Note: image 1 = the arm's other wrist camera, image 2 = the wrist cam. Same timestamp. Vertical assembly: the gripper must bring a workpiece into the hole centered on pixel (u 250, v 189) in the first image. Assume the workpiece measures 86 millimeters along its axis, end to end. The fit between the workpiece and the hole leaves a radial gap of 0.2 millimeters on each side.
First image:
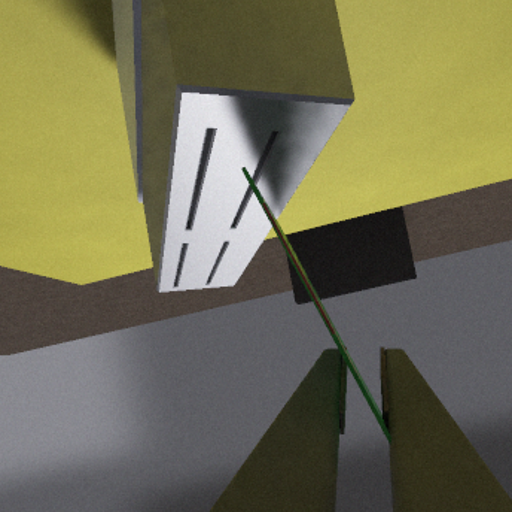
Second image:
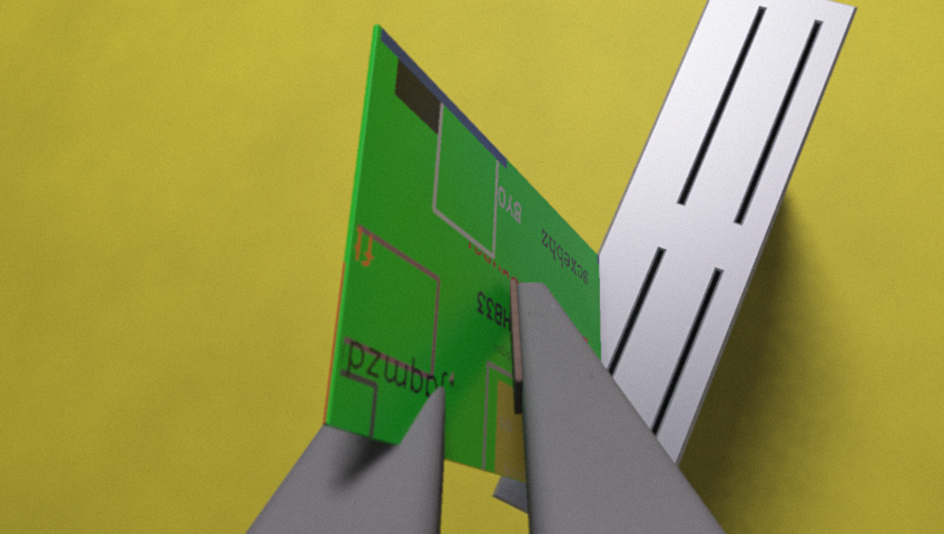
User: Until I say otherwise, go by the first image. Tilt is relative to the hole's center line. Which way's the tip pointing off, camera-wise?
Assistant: Toward the camera.
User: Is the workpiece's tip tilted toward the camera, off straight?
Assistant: Yes.
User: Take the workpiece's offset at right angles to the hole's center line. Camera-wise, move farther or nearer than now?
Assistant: Farther
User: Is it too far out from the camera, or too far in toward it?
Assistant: Too far in toward the camera, 4.4 mm.
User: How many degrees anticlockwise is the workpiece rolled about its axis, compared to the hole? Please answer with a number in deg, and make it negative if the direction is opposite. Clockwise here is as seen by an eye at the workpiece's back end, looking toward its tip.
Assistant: 25
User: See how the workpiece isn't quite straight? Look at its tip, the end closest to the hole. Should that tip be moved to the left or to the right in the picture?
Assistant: Right
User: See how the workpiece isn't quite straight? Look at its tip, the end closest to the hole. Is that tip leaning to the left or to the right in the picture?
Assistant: Left
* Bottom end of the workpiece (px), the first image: [264, 203]
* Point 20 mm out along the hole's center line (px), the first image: [263, 263]
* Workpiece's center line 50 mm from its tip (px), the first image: [359, 378]
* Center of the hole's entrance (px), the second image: [616, 358]
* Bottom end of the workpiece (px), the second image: [599, 372]
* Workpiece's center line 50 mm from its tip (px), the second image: [491, 297]
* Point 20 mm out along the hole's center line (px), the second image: [614, 342]
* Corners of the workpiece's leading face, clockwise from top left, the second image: [596, 262], [599, 262], [603, 496], [599, 496]
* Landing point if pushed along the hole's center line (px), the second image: [600, 376]
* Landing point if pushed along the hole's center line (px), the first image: [260, 180]
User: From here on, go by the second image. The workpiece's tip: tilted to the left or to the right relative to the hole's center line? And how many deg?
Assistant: Right, 17 degrees
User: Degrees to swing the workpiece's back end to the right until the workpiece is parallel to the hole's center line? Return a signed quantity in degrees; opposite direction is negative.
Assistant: 17
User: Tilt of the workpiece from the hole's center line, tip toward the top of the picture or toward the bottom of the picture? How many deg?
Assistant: Down, 7 degrees
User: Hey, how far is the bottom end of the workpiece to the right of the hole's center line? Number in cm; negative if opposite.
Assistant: -0.36
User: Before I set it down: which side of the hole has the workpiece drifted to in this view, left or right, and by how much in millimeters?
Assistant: Left, 3.6 millimeters
